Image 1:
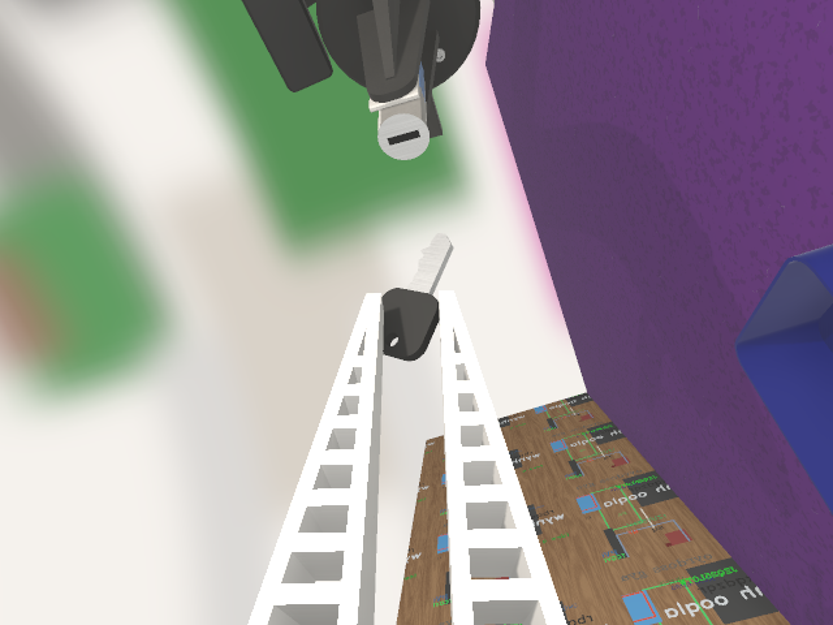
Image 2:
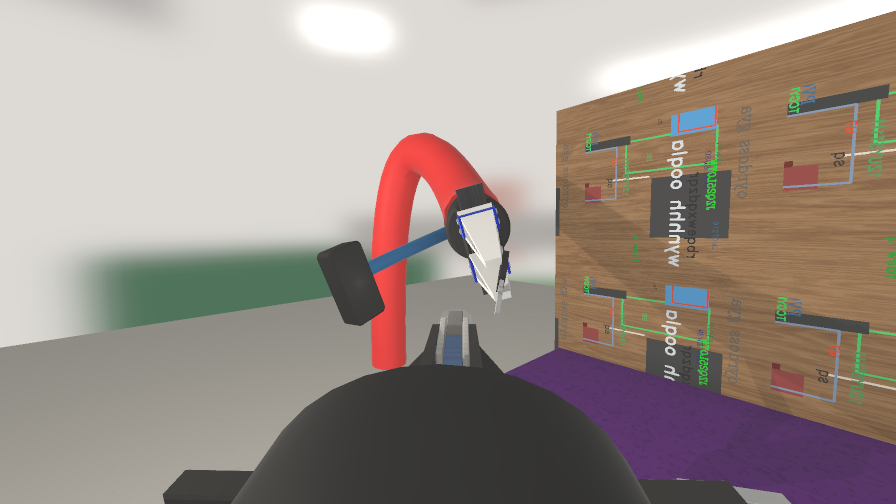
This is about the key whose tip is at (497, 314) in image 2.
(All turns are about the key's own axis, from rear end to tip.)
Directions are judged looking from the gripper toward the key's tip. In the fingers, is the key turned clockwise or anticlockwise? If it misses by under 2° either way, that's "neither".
Anticlockwise

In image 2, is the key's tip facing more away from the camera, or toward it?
Toward
